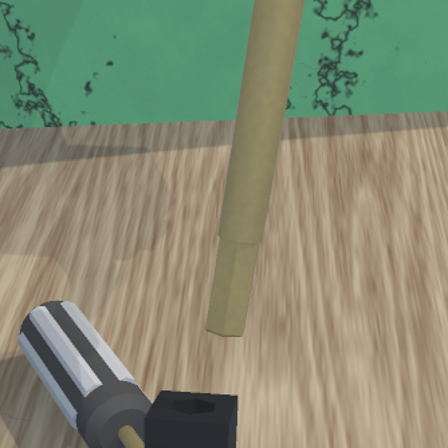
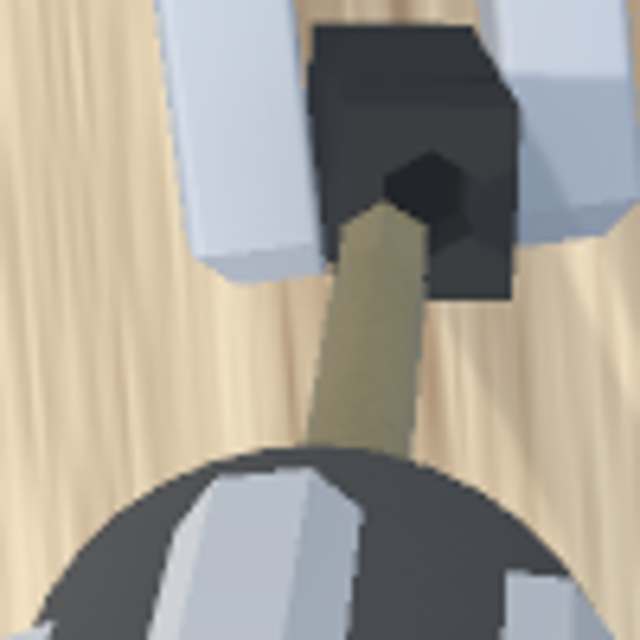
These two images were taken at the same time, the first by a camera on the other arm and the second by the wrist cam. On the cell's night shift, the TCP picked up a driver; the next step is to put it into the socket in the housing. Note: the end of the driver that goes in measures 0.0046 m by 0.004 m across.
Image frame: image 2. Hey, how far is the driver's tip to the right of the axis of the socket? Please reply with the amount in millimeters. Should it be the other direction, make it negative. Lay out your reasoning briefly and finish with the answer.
Tip at (384, 247), socket at (429, 204)
Gap along the axis ≈ 8.6 mm
Pushed straight in, it lands at (368, 207)
Its miss has a component of 61.3 px to the left
Scale that way ≈ 19.24 px/mm
Offset = 61.3 / 19.24 = 3.2 mm
Answer: -3.2

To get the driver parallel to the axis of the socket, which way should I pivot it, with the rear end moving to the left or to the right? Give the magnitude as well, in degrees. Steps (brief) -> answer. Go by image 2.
Tip at (384, 247)
50 mm back along its center line: (345, 543)
If it were straight, that would be at (504, 544)
The difference has a component of 157.6 px to the left
At about 24.99 px/mm, that's 157.6 / 24.99 = 6.3 mm
Its rear end leans asin(6.3 / 50) = 7° that way, so its tip points to the right
Answer: 7 deg right
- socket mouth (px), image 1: (193, 406)
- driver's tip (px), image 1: (224, 332)
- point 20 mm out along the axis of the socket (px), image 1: (197, 221)
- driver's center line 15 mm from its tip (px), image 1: (248, 187)
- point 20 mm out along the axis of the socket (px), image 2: (473, 299)
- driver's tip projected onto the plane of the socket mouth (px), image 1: (221, 407)
